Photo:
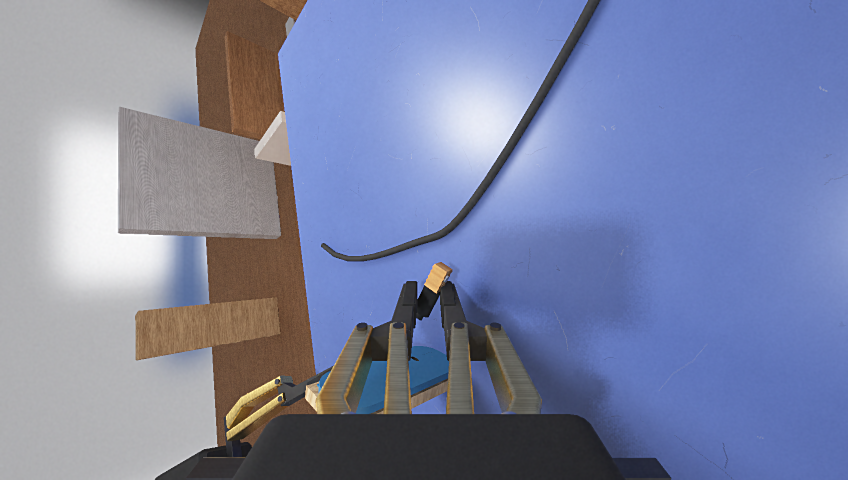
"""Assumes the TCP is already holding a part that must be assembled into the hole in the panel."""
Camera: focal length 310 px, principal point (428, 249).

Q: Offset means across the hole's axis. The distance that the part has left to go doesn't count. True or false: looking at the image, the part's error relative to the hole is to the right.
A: False

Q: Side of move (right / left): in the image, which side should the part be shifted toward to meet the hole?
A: Right

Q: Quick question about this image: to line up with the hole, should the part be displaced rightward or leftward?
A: It should be displaced rightward.

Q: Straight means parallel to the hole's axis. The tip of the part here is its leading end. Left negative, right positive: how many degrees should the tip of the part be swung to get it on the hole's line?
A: 15.9°

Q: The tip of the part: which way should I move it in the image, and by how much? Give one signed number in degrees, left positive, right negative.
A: -15.9°

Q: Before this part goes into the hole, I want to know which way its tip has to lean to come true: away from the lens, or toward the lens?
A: Toward the lens
